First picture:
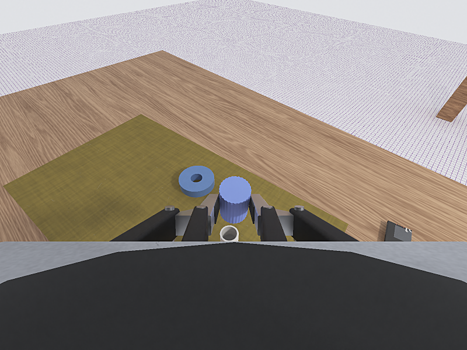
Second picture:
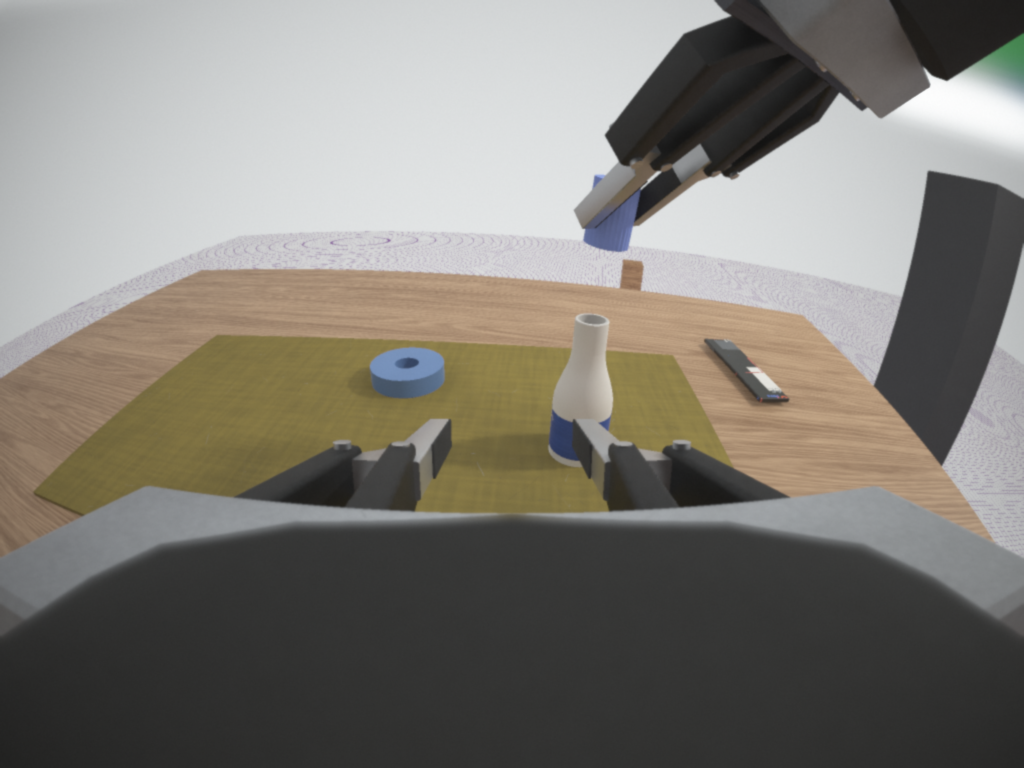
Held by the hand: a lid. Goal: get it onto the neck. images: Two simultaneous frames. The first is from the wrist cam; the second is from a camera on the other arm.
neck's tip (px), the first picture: (229, 233)
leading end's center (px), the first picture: (233, 210)
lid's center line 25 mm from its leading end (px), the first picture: (234, 193)
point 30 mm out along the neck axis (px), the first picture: (229, 214)
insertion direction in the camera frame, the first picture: [-0.02, 0.68, 0.74]
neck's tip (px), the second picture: (592, 319)
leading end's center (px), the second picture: (605, 244)
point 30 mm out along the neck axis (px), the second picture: (598, 256)
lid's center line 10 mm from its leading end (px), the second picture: (609, 222)
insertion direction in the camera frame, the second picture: [-0.03, 0.88, 0.48]
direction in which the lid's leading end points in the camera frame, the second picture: [-0.12, 0.82, 0.56]
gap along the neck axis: 35.3 mm
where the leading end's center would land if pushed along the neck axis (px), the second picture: (598, 318)
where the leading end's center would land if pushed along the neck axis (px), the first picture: (233, 234)
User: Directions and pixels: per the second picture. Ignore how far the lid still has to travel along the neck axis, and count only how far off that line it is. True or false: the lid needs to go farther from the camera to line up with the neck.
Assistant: False
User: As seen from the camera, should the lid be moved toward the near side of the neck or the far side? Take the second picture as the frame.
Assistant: near
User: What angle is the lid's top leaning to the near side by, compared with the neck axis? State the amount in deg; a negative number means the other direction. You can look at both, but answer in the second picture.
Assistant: 4.2
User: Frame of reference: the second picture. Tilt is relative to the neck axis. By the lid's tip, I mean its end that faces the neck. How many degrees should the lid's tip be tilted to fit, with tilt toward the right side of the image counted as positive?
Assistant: 5.8°
